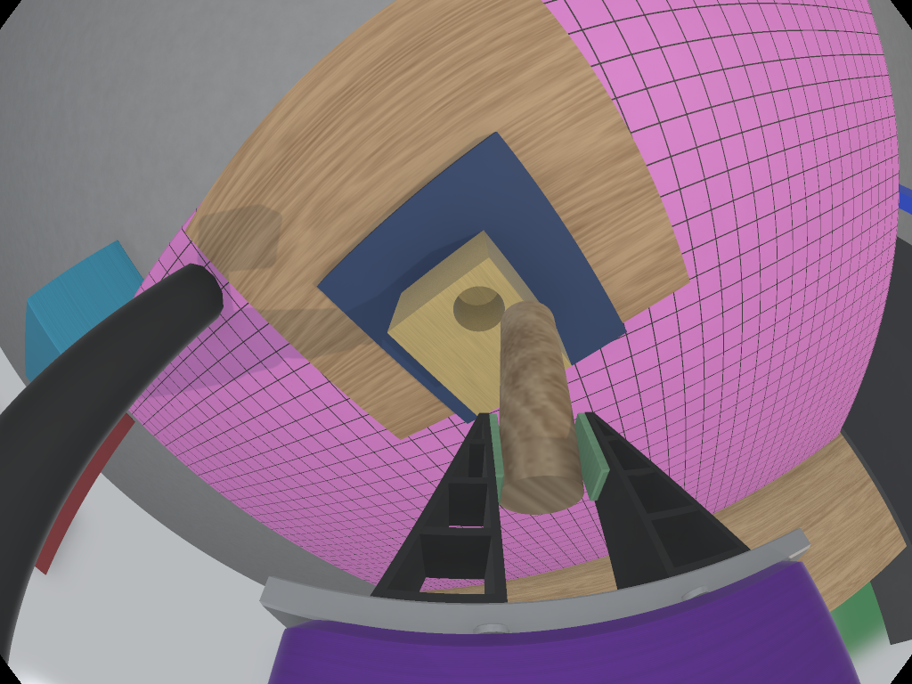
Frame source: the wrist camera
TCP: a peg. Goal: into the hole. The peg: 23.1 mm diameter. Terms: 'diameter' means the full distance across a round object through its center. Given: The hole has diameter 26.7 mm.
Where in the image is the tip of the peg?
[527, 324]
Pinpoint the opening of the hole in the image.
[479, 309]
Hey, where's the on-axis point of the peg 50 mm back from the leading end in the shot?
[535, 415]
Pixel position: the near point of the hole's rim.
[473, 286]
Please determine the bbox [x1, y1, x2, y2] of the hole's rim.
[453, 286, 504, 331]
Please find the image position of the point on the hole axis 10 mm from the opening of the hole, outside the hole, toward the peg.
[479, 319]
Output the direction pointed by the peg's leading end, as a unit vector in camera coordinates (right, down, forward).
[0.11, -0.61, 0.79]
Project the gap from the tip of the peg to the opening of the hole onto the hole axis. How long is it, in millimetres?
32.2 mm
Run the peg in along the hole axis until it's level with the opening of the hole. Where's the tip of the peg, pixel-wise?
[517, 291]
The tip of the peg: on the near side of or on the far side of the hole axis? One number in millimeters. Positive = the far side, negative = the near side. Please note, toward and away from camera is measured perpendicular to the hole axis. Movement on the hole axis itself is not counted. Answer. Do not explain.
-6.6
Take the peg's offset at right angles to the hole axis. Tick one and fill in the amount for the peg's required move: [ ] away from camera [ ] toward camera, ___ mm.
Away from camera, 6.6 mm
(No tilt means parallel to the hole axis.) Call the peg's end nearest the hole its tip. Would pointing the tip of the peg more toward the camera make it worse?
Yes
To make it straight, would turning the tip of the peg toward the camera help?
No
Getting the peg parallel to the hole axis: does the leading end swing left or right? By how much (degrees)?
left, 6°
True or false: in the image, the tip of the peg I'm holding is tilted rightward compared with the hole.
True
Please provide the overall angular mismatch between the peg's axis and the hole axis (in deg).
6°
